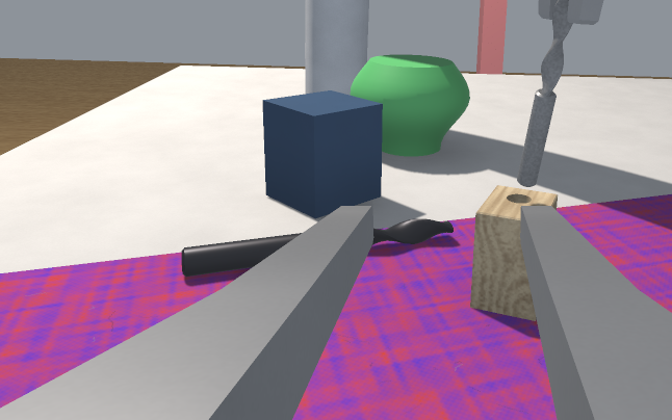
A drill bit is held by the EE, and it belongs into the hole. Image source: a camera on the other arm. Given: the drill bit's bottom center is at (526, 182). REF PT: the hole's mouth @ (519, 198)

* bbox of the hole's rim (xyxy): [506, 194, 531, 203]
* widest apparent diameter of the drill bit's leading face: 16 px
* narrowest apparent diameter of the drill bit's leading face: 8 px
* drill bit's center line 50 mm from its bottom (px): (551, 69)
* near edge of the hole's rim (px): (518, 203)
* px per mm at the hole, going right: 2.4
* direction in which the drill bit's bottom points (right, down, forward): [-0.14, 0.87, 0.47]
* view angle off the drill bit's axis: 58°
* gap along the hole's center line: 8.5 mm
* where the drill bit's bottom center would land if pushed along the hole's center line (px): (524, 202)

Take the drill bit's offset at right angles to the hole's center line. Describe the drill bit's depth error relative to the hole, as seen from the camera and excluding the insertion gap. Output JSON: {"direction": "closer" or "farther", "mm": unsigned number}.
{"direction": "closer", "mm": 3.3}

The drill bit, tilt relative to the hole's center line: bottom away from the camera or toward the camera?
away

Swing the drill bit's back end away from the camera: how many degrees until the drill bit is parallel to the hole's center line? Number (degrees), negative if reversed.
13

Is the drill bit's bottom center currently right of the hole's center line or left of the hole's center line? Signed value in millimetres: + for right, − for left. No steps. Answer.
2.4

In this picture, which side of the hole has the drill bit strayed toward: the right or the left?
It has strayed toward the right.
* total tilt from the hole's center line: 14°
